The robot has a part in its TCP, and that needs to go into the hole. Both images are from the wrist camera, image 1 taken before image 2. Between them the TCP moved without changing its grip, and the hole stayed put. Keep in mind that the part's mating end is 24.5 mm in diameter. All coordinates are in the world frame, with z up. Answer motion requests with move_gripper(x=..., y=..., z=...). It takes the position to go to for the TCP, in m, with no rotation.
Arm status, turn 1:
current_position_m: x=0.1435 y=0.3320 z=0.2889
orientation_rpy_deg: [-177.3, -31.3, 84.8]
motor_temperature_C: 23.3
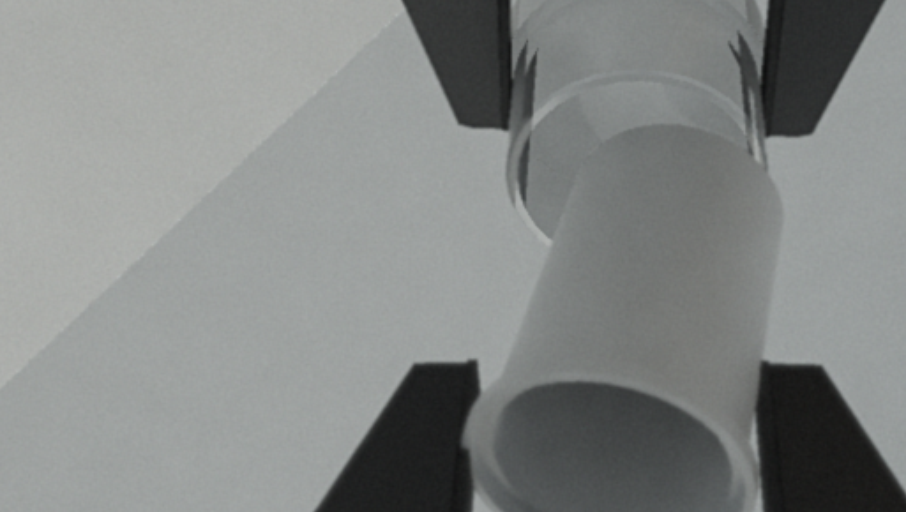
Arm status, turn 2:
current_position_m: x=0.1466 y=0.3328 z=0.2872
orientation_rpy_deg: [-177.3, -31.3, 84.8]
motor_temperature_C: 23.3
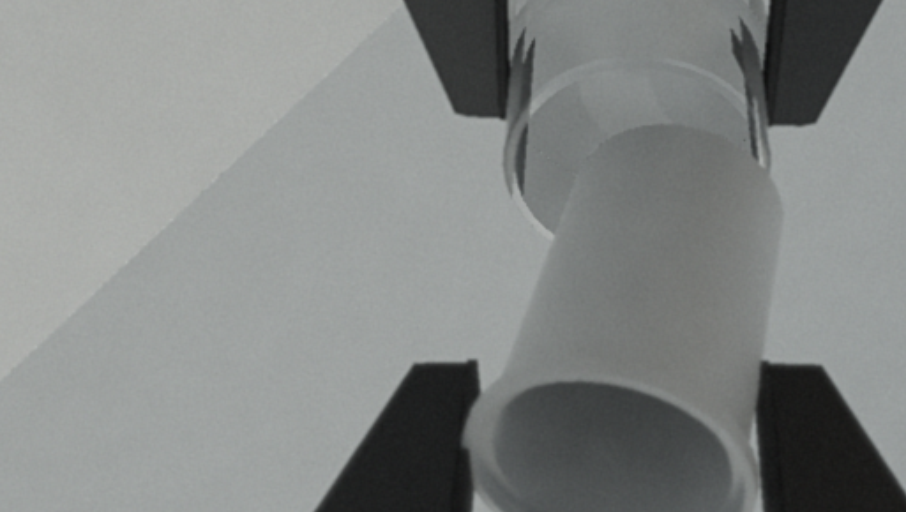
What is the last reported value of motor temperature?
23.3 C
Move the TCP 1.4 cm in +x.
move_gripper(x=0.1606, y=0.3328, z=0.2872)
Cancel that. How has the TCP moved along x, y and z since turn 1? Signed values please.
x=0.0031 y=0.0008 z=-0.0017
